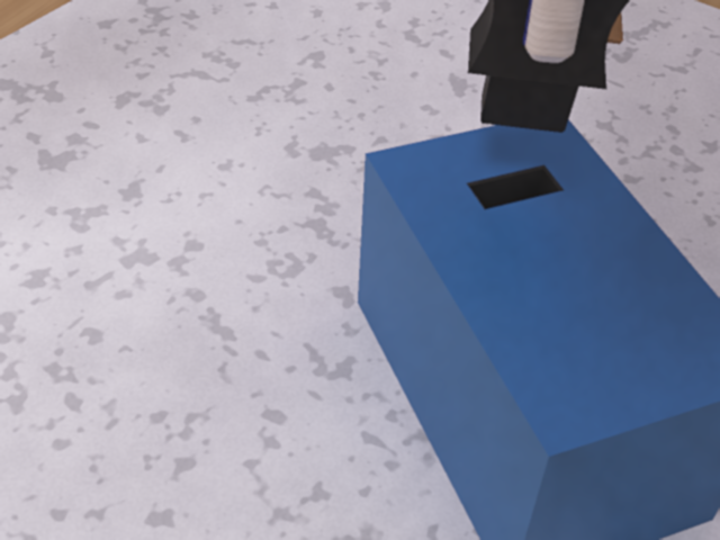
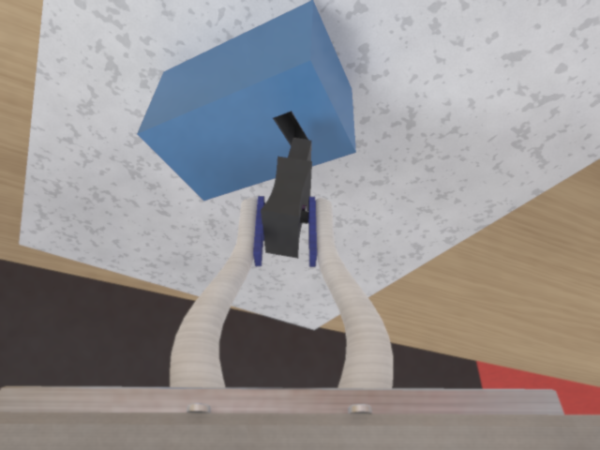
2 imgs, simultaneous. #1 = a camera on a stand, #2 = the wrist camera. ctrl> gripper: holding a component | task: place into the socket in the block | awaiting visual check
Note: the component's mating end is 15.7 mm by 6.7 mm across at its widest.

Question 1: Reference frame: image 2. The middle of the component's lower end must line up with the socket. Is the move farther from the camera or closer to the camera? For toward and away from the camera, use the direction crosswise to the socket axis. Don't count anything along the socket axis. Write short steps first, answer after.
Image 2: tip at (302, 154), socket at (292, 130)
Image 1: tip at (522, 115), socket at (515, 186)
Let g be the gap along the axis, d the offset away from image 2's camera, and s the offset to the right in image 2
s ≈ 4.5 mm
In image 2 it looks 8.0 mm out along the axis: 0.64 g + 0.77 d - 0.02 s = 8.0
In image 1 it looks -1.2 mm across the axis (right is positive): 1.0 d - 0.09 s = -1.2
Solving: g = 13.6 mm, d = -0.8 mm
So: farther

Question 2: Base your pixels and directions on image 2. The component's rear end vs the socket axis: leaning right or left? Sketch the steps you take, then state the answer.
Tip at (302, 154)
30 mm back along its center line: (285, 219)
If it were straight, that would be at (299, 218)
The difference has a component of 14.0 px left
At about 3.1 px/mm, that's 14.0 / 3.1 = 4.5 mm
Its rear end leans asin(4.5 / 30) = 9° that way, so its tip points right
So: left

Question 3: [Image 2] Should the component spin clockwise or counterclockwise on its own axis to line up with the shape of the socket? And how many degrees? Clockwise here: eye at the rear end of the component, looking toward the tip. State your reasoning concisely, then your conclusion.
Across its tip, its midline runs from (294, 153) to (311, 155)
Matched to the socket, that would run from (295, 155) to (310, 152)
So it's rolled about 27° clockwise
So: counterclockwise, 27°

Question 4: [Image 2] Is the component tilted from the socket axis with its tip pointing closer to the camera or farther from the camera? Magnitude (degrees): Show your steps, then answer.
If it were straight, the component would be seen about 43° from end-on
It's seen about 46° from end-on
Its rear end leans 46 - 43 = 3° farther from the camera, so its tip points closer to the camera
So: closer, 3°

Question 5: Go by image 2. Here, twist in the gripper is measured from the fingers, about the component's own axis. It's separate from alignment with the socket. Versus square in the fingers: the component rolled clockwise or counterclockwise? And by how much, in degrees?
0°

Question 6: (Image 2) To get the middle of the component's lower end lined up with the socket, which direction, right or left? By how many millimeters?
left, 4.5 mm
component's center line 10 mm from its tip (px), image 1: (532, 76)
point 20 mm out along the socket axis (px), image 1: (531, 102)
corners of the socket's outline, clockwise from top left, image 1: (469, 184), (543, 166), (560, 189), (485, 207)
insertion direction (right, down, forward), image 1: [-0.04, 0.70, 0.71]
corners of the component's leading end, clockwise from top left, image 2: (294, 137), (311, 140), (310, 169), (294, 167)
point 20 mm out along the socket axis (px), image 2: (289, 167)
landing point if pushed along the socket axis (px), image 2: (303, 130)
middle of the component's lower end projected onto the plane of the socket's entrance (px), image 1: (511, 171)
